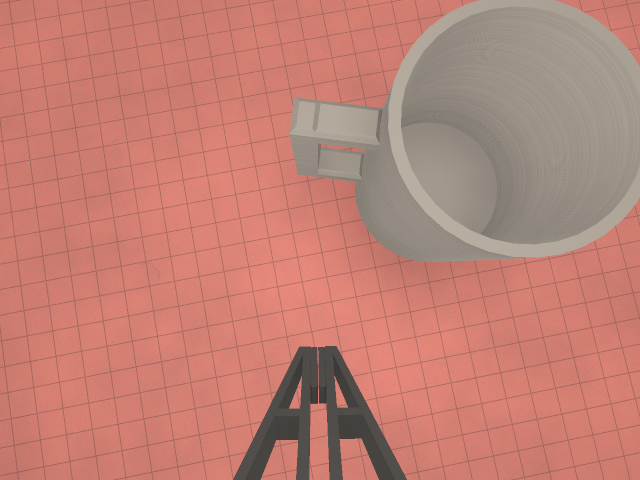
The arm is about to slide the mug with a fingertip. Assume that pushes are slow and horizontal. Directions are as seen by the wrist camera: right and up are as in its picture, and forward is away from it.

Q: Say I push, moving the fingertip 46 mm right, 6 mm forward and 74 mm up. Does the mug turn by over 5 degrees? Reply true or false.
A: true
